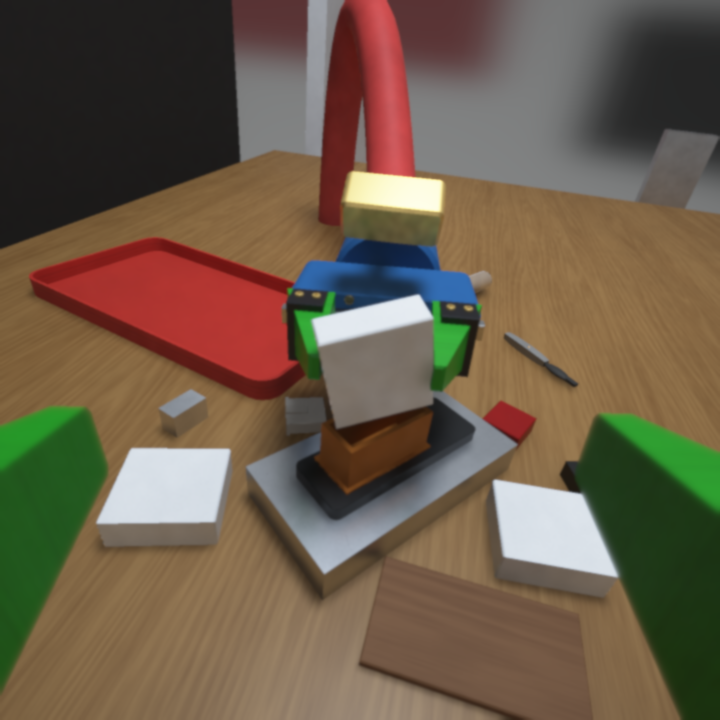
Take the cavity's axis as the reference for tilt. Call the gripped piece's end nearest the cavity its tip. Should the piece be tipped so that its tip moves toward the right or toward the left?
Its tip should move toward the left.
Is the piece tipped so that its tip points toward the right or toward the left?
Its tip points toward the right.
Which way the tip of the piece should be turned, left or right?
It should be turned to the left.
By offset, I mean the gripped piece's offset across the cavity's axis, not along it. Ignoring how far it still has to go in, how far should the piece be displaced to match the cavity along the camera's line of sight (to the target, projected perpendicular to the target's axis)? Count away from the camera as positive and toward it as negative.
+2.5 mm
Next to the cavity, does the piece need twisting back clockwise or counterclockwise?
counterclockwise
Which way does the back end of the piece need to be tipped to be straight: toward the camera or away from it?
The back end needs to be tipped away from the camera.
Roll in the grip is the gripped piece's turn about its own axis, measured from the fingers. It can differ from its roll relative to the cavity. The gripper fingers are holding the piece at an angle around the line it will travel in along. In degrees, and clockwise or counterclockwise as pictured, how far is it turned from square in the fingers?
19 degrees, counterclockwise
